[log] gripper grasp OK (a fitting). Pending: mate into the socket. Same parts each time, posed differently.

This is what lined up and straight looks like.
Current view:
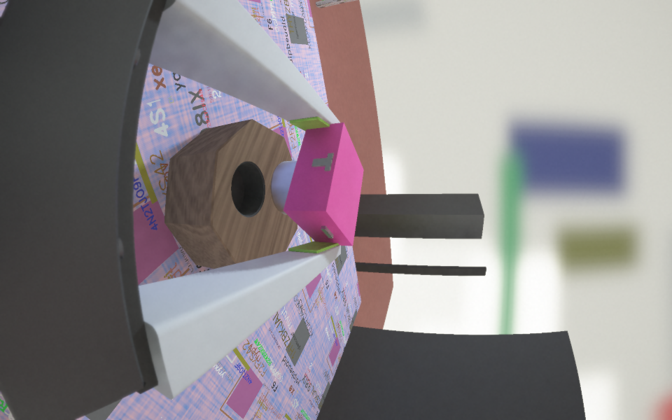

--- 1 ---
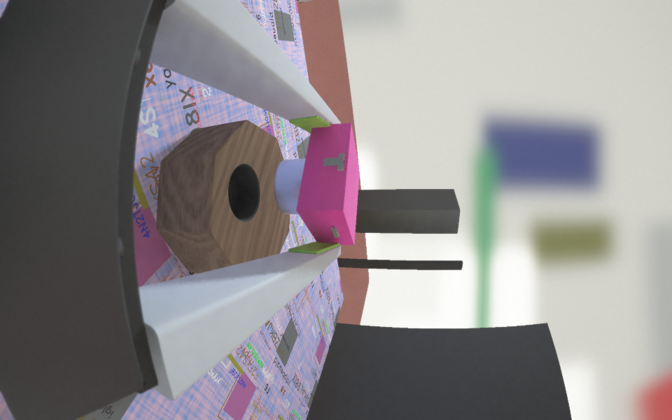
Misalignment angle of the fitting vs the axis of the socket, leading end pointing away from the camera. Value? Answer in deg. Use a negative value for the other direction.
-4
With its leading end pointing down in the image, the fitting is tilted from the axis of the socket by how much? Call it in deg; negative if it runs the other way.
-1
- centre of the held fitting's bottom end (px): [284, 186]
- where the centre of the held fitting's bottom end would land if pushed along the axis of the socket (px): [245, 188]
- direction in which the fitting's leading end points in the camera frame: [-0.98, -0.01, 0.19]
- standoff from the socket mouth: 26.5 mm

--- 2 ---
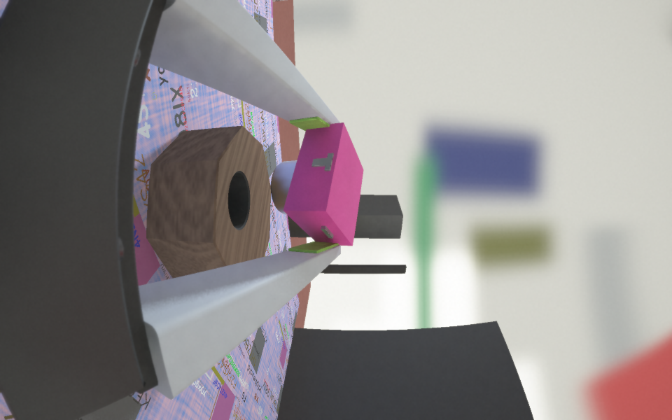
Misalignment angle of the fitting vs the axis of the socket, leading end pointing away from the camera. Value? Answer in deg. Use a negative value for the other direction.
+18
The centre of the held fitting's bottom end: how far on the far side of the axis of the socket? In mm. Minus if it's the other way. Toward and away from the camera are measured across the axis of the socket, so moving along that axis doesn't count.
+2.3
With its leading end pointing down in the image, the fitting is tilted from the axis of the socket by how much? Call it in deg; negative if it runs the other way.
+1
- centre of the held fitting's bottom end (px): [284, 188]
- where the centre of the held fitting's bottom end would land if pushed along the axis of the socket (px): [241, 188]
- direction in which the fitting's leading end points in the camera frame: [-0.94, 0.00, 0.35]
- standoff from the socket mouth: 26.9 mm

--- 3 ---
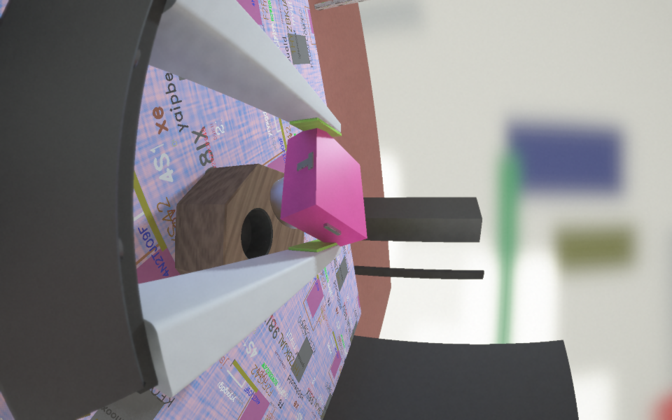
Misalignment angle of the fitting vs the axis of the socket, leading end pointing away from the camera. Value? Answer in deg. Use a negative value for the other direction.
+11
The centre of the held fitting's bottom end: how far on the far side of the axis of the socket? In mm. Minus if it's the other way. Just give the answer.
-2.4
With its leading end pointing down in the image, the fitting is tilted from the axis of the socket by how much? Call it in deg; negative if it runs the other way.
+18
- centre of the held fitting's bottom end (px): [287, 204]
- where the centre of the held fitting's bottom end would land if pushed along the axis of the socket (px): [256, 204]
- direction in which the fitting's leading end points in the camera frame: [-0.82, 0.32, 0.48]
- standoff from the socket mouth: 22.4 mm

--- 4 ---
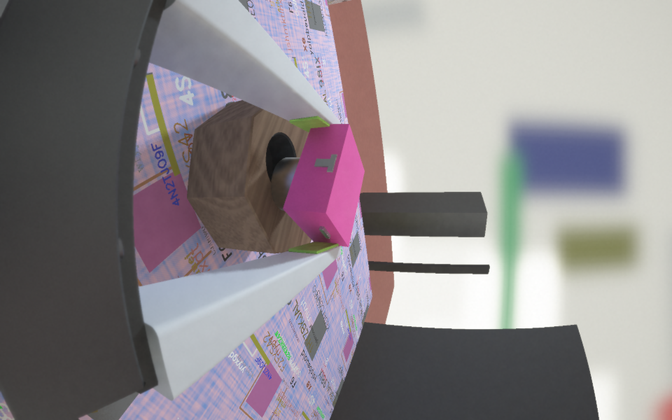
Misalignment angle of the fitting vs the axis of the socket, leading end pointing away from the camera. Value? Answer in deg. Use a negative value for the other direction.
-1
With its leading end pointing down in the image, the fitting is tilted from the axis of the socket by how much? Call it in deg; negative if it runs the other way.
-5
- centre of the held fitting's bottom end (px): [284, 184]
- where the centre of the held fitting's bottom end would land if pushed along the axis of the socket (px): [282, 184]
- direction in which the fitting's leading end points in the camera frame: [-0.94, -0.08, 0.33]
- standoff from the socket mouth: 1.3 mm

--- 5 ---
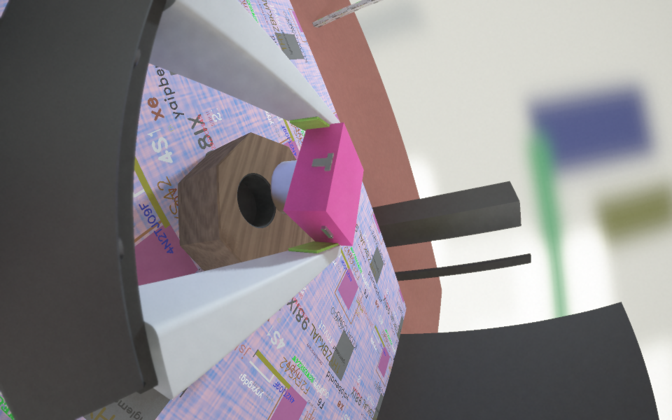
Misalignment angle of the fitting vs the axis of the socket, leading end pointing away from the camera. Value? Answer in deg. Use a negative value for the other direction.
-5
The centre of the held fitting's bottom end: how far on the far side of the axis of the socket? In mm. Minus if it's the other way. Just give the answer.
+0.7
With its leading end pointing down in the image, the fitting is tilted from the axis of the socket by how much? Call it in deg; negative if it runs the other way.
-11
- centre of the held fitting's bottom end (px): [284, 188]
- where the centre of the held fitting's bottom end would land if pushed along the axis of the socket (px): [257, 195]
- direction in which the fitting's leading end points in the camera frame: [-0.94, 0.00, 0.35]
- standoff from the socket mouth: 22.1 mm

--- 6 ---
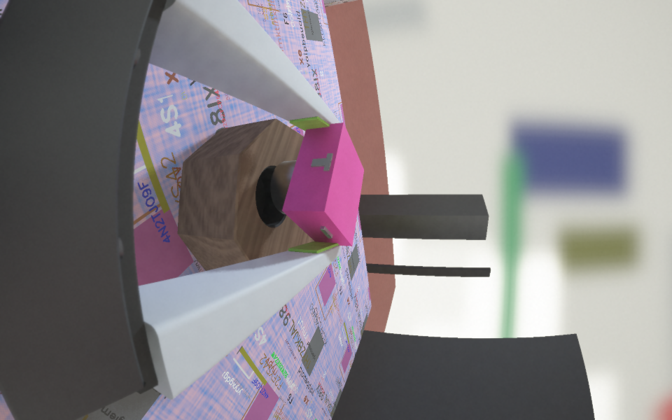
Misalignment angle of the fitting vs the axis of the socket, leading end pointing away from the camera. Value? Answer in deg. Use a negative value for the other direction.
0
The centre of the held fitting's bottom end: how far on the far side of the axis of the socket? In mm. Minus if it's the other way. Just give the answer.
+7.3
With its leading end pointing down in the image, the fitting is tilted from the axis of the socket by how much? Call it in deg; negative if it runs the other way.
0
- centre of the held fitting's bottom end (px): [284, 187]
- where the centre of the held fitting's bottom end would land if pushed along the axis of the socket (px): [280, 188]
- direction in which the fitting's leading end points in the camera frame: [-0.93, -0.01, 0.37]
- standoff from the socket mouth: 2.6 mm

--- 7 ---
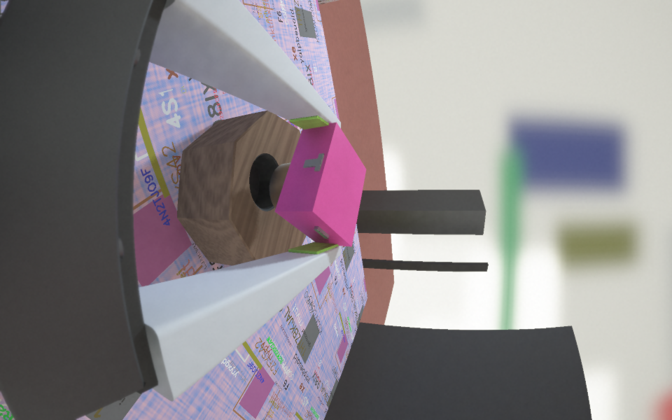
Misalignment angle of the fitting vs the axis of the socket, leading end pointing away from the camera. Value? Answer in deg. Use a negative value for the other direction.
+7
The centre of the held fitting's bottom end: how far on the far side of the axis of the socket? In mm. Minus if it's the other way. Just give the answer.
+2.3
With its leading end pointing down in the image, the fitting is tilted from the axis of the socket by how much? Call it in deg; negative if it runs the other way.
+2
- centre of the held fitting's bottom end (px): [285, 189]
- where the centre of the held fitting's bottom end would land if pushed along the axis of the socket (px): [269, 190]
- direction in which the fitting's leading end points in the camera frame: [-0.88, 0.02, 0.47]
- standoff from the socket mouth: 11.6 mm
